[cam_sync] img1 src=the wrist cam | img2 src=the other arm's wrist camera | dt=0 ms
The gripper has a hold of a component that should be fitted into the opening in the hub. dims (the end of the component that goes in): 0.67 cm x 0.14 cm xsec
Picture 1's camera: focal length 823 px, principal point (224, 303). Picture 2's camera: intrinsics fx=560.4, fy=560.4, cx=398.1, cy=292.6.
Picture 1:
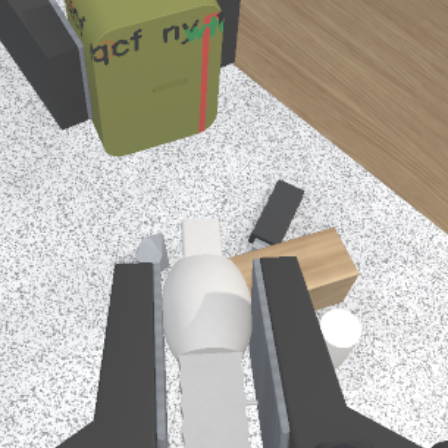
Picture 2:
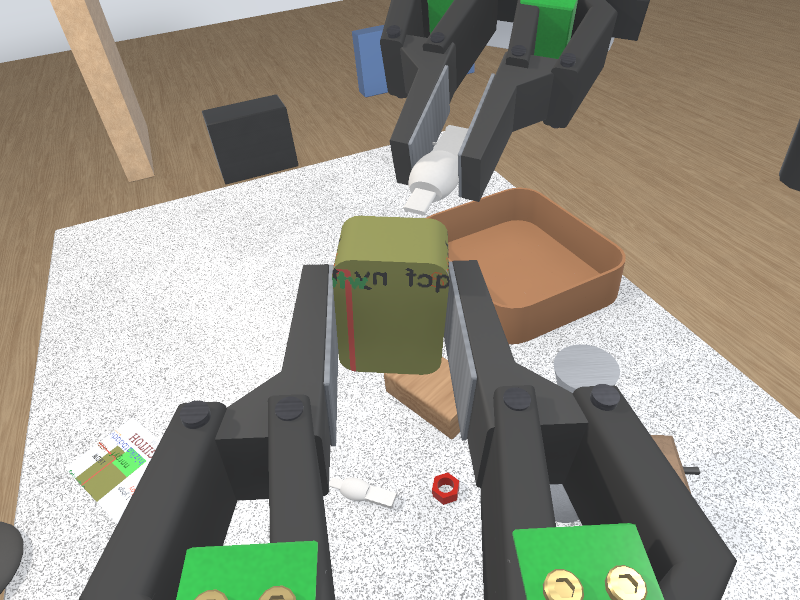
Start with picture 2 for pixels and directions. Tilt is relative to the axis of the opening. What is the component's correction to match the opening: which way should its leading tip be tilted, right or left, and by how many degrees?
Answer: Right, 18.7 degrees

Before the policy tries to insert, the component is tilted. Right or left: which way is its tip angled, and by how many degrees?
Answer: Left, 18.7 degrees

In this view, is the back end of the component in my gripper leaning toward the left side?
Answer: No

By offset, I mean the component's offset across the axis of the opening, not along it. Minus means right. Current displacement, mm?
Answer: -6.1 mm

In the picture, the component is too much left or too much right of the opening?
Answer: Too much right

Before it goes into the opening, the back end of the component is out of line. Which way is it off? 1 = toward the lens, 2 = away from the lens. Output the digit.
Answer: 1
